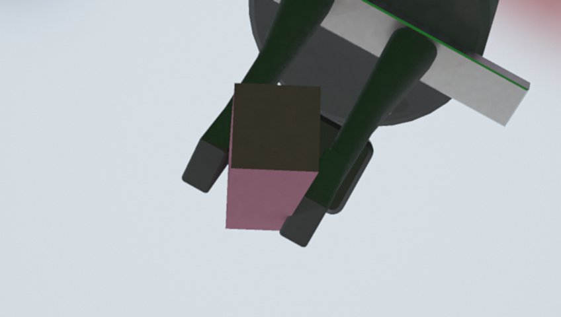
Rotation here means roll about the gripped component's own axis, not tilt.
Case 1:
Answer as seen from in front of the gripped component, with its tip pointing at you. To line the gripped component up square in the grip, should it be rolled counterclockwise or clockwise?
clockwise
